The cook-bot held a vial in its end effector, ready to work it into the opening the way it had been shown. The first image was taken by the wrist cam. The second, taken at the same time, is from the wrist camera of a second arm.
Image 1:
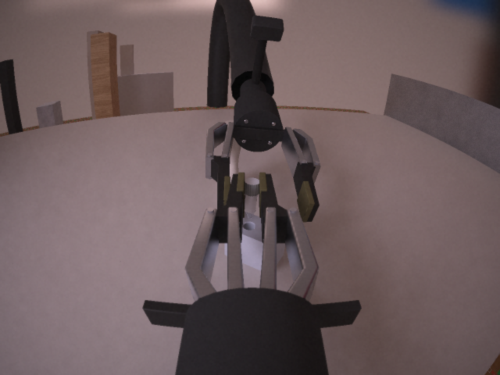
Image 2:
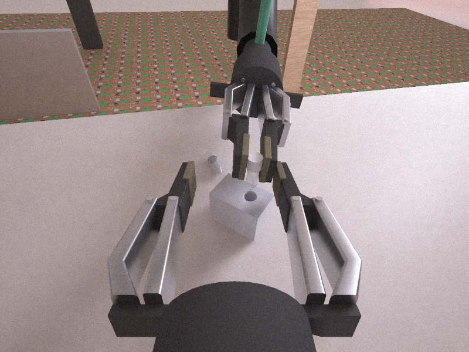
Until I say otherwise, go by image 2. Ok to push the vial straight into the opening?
Yes. It's lined up and straight, so guide it straight in.
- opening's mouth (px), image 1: x=249, y=225
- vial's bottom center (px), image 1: x=249, y=217
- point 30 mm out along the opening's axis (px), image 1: x=251, y=198
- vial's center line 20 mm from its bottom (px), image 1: x=251, y=199
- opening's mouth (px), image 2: x=250, y=196
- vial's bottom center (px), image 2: x=251, y=189
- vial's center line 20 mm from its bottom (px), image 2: x=253, y=173
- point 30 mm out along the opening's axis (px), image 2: x=253, y=172
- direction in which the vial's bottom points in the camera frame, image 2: [-0.04, 0.71, 0.71]
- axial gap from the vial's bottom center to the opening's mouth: 9.2 mm
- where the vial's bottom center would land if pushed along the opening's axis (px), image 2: x=250, y=196
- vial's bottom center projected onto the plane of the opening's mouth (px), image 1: x=249, y=225
